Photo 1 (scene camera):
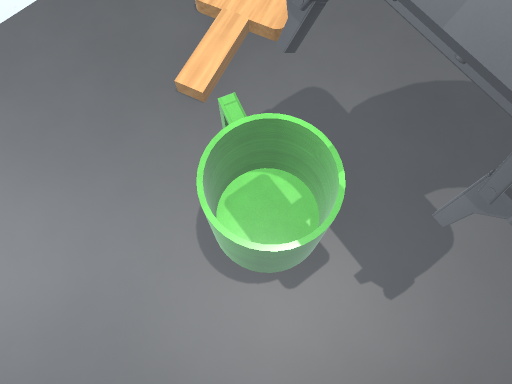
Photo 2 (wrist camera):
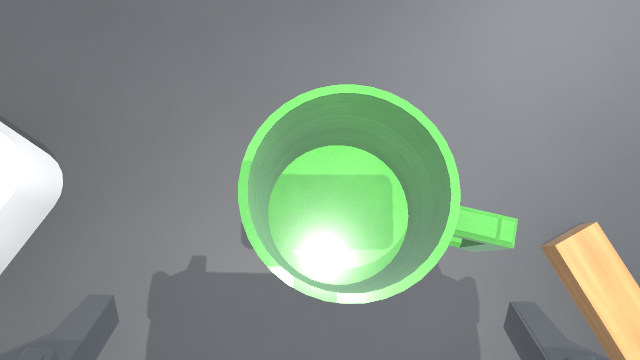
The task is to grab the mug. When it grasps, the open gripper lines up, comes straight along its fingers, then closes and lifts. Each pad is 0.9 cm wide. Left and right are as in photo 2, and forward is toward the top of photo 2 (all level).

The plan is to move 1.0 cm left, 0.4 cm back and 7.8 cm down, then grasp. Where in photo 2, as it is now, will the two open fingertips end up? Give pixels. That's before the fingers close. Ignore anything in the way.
[172, 301] and [409, 305]

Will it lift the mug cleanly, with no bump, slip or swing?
No
